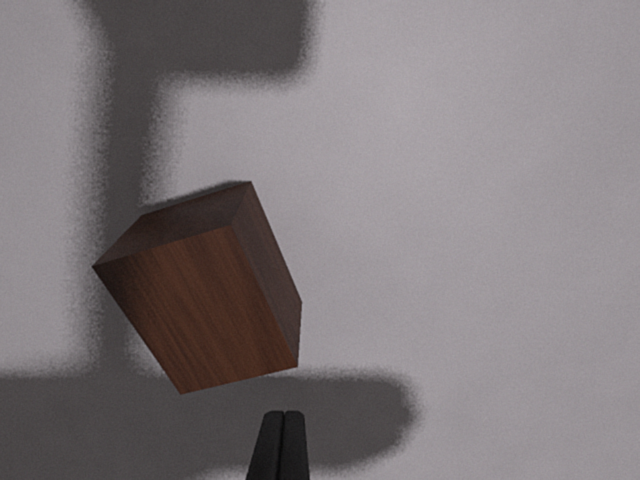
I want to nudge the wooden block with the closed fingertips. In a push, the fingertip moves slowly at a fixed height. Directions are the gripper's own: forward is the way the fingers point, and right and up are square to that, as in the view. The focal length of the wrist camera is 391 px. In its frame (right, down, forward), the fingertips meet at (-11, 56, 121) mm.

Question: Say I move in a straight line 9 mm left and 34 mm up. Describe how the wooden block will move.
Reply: It slides along with almost no turn.
